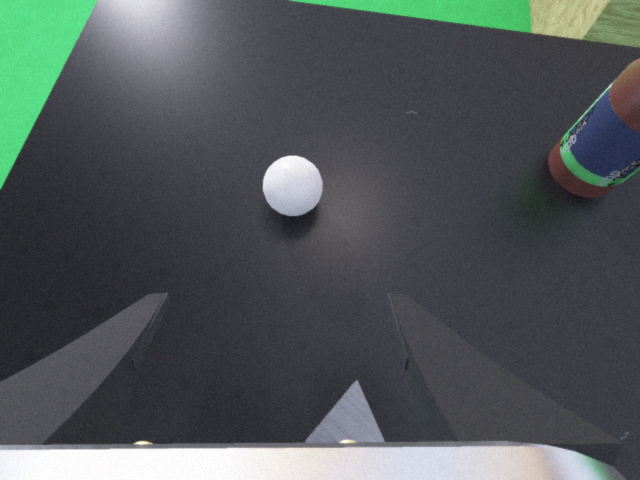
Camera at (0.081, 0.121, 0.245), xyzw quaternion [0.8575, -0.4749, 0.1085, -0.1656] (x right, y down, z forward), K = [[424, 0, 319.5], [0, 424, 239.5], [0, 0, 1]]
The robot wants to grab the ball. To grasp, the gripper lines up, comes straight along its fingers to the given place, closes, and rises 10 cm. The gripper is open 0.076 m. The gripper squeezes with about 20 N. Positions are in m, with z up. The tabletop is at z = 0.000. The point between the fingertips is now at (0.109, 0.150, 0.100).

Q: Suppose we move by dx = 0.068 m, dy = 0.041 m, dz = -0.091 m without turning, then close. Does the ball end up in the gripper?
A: No.

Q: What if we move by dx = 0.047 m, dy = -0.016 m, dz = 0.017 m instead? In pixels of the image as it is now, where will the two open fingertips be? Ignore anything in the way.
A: (279, 195) and (499, 197)

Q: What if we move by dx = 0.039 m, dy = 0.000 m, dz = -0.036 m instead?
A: (247, 248) and (413, 249)

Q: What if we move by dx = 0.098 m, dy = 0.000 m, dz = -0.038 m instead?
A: (316, 158) and (464, 159)

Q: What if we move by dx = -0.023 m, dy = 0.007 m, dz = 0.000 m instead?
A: (107, 342) and (336, 342)
